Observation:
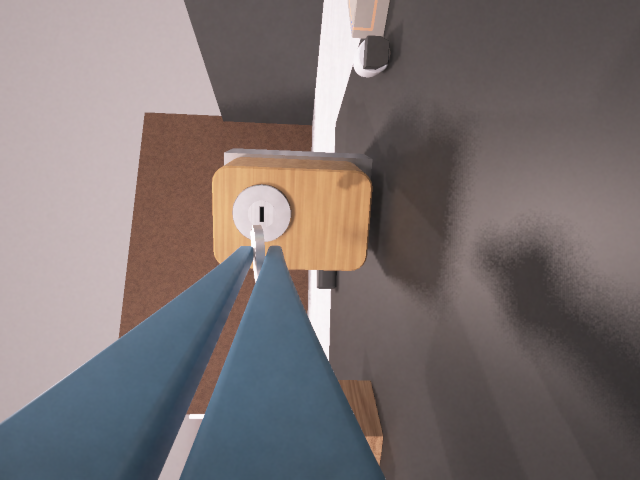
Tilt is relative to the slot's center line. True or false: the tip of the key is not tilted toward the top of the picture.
True

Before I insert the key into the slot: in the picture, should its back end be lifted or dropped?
Dropped

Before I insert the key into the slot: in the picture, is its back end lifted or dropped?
Lifted

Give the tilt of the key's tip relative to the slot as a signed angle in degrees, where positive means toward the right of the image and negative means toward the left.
-9.7°

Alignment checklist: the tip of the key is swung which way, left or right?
left

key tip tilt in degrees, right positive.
-9.7
